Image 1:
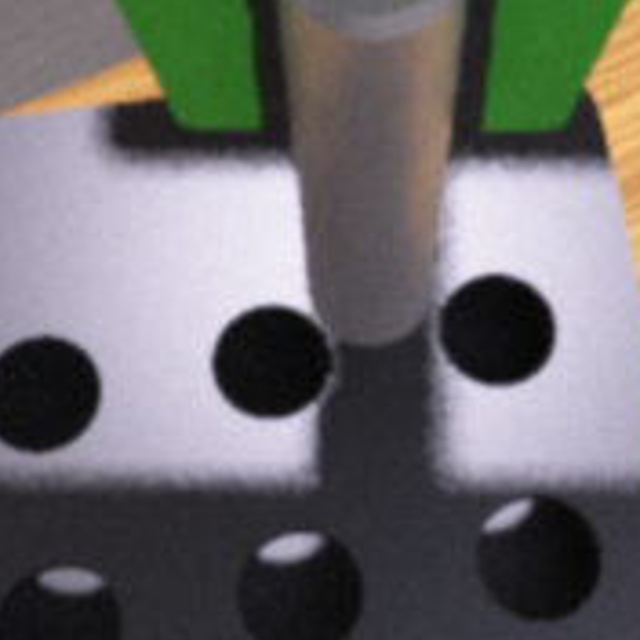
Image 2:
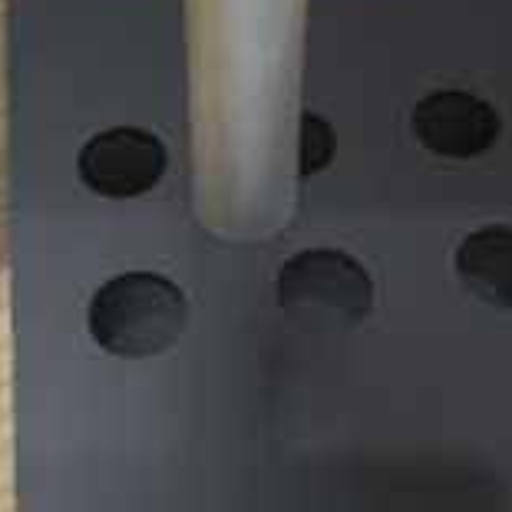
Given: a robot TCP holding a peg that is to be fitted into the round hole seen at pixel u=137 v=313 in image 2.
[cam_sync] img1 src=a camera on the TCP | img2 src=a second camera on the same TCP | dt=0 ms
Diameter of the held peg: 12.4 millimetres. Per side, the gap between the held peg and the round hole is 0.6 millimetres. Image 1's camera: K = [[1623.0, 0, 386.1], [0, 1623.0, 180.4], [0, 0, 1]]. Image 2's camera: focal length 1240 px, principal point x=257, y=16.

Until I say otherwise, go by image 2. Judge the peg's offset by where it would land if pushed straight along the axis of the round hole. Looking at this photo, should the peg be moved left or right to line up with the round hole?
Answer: It should be moved left.
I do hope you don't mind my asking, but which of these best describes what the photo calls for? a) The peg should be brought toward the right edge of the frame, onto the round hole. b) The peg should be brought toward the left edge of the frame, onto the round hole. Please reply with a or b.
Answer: b
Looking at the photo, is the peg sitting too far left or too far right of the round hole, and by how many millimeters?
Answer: Too far right, 14.6 mm
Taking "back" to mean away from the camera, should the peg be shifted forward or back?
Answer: forward
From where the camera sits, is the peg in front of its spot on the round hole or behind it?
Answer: behind
